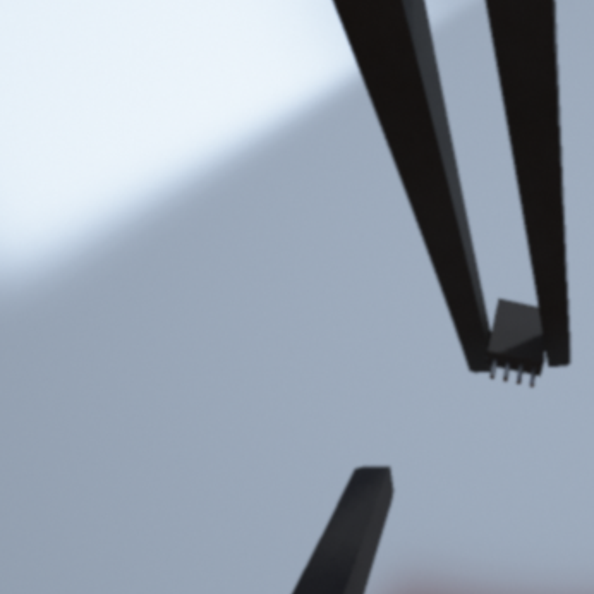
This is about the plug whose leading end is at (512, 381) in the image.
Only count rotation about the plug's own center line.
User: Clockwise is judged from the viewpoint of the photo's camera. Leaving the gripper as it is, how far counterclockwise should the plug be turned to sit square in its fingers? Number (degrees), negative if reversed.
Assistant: +19

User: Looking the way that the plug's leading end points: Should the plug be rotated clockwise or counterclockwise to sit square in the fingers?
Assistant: Clockwise

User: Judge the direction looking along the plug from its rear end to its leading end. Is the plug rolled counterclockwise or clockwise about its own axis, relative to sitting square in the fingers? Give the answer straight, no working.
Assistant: Counterclockwise

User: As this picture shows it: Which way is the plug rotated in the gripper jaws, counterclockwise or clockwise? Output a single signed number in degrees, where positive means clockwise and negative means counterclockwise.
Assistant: +19
